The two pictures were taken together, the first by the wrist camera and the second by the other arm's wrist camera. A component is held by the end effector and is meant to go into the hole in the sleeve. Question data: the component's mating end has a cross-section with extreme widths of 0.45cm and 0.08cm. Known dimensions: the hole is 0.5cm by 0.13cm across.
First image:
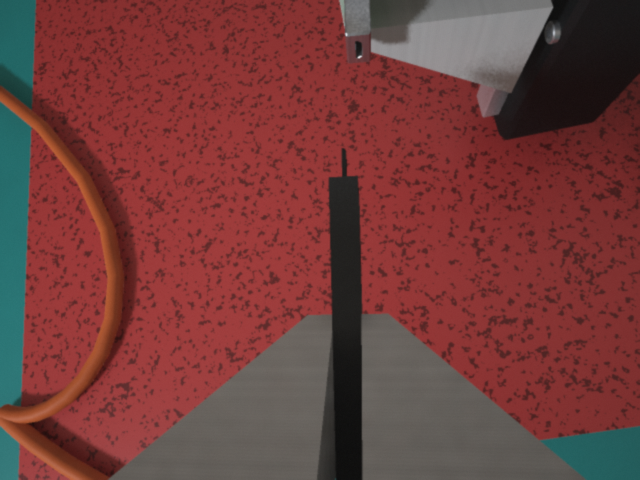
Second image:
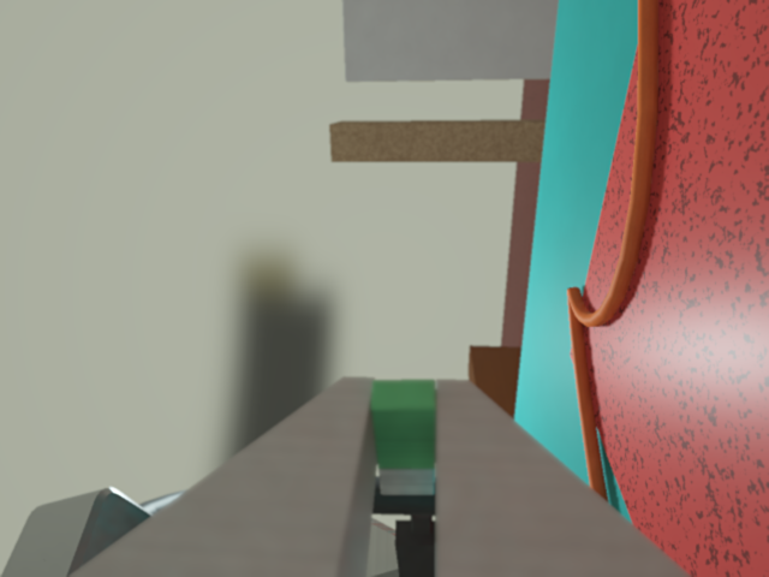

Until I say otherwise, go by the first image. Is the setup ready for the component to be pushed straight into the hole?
Not yet. Shift the component 3.6 mm to the right and 2.5 mm nearer to the camera. Then slide it straight in.
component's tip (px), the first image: (344, 152)
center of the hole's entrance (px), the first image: (358, 49)
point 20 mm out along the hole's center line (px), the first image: (362, 138)
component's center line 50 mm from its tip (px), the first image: (350, 425)
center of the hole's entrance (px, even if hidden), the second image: (407, 481)
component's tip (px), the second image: (421, 516)
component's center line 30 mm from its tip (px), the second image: (421, 572)
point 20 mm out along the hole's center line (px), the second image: (409, 532)
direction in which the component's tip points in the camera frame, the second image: [-0.05, -0.76, -0.65]
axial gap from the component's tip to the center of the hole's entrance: 21.6 mm
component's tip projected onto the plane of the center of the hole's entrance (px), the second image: (421, 461)
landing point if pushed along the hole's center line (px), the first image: (341, 59)
